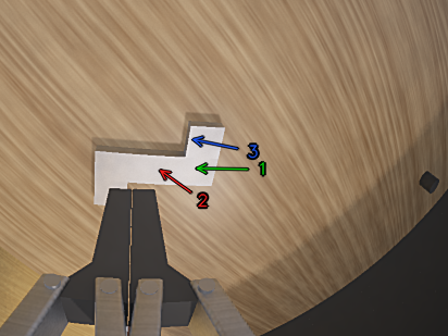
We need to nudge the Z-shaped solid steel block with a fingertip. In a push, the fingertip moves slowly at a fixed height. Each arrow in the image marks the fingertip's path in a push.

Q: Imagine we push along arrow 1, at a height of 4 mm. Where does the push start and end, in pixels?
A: From [247, 169] to [197, 168]

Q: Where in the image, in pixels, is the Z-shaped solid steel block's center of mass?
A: [155, 167]

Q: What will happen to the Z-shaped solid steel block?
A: It slides along with almost no turn.
